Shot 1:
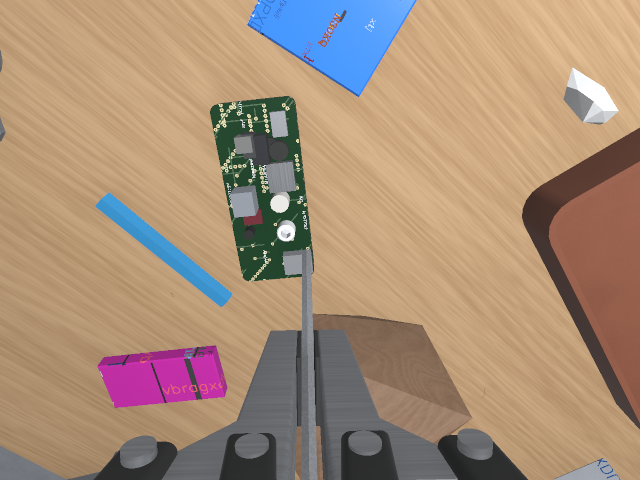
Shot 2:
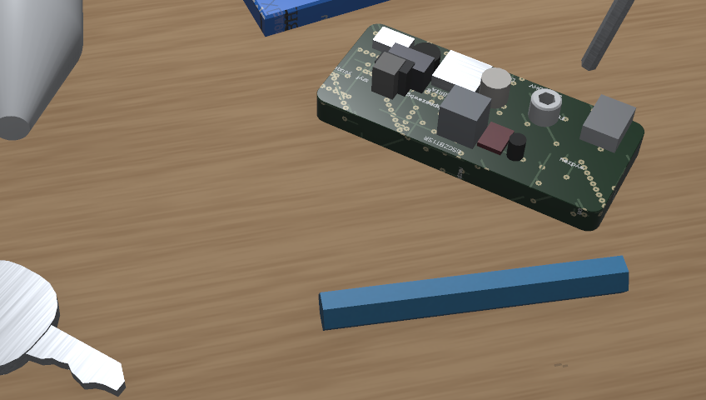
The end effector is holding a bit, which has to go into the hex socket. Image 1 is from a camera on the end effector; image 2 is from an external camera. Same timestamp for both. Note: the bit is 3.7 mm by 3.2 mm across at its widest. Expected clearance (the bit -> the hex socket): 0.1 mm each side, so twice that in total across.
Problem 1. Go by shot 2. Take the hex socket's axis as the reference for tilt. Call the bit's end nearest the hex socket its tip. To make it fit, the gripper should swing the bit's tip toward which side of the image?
Right
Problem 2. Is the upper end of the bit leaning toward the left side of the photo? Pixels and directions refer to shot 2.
No
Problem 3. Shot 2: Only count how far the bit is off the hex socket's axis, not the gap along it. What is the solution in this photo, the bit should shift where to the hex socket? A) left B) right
A
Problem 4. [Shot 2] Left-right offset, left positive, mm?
-7.1 mm
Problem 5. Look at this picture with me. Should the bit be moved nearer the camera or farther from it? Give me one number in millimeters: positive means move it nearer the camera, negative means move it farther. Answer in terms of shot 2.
+5.7 mm
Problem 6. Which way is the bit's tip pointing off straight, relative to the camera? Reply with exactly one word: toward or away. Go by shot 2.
away
